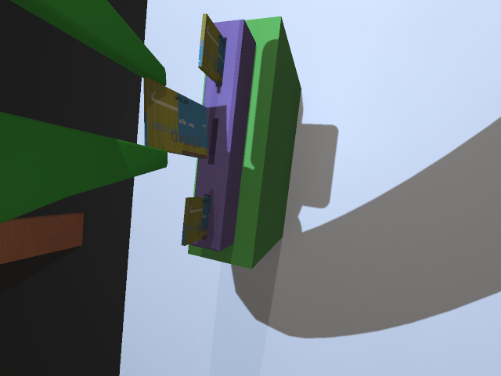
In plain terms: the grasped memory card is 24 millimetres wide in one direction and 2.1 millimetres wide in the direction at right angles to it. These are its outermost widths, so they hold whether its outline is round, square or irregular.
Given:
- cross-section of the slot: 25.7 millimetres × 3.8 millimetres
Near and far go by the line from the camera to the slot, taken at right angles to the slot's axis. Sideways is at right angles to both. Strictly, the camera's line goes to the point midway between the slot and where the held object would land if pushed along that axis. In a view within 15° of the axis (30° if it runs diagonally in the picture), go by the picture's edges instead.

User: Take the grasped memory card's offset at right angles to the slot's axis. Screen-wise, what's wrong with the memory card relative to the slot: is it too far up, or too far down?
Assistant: It's too far up on the screen.
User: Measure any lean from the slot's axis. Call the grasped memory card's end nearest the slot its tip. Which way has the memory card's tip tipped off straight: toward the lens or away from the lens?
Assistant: Toward the lens, by 9°.
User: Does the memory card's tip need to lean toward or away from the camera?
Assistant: It needs to lean away from the camera.
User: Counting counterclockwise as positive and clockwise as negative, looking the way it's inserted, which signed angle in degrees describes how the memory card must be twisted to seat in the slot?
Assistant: -7°
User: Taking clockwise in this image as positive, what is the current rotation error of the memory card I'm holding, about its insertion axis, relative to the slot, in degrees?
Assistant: -7°
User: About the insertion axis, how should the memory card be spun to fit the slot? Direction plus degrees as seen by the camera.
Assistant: CW 7°
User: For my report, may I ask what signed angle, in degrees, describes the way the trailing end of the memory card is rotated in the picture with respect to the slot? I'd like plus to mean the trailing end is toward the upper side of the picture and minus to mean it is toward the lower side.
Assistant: -3°
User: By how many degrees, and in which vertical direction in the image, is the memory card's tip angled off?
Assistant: 3° up
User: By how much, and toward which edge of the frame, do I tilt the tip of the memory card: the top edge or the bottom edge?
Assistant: 3° toward the bottom edge
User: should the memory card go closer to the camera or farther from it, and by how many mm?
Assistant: farther from the camera, 6.2 mm
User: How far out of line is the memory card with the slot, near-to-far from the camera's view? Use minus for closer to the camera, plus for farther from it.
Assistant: -6.2 mm
